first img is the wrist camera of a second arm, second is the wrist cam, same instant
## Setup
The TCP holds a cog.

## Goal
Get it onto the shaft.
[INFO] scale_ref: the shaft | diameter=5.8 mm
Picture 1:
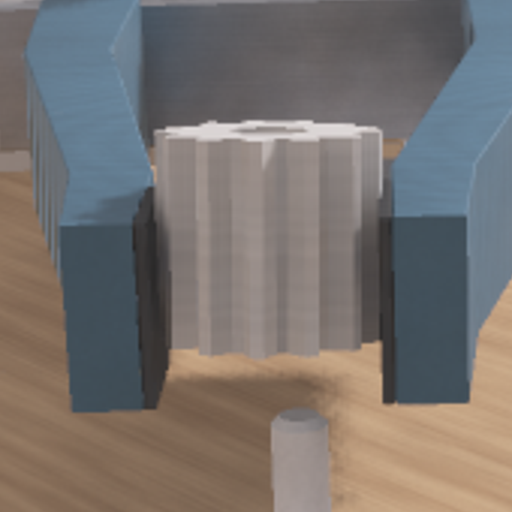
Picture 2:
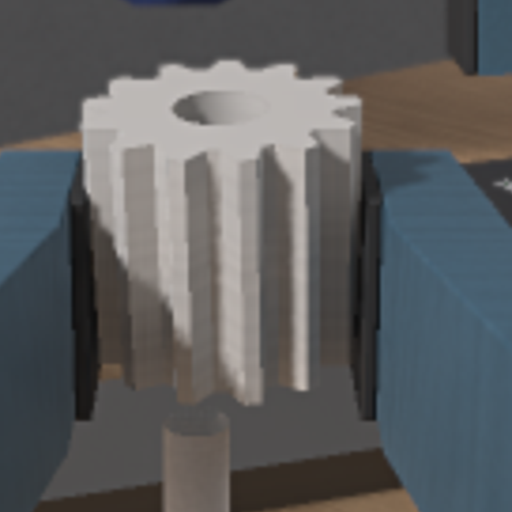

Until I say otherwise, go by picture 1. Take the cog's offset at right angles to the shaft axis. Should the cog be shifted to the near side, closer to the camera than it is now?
Yes
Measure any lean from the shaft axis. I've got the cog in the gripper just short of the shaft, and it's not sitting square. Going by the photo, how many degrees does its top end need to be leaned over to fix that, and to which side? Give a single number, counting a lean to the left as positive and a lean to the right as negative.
1.9°
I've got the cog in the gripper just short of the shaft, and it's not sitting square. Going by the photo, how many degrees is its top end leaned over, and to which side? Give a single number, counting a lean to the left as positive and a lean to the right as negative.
-1.9°
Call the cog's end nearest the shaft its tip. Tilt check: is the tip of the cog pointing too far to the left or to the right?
left
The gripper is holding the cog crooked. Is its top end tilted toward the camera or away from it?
away
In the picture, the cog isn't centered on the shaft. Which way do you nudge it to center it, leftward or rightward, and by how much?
Rightward, 2.6 mm
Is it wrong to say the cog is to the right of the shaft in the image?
Yes
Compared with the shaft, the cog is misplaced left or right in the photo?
Left
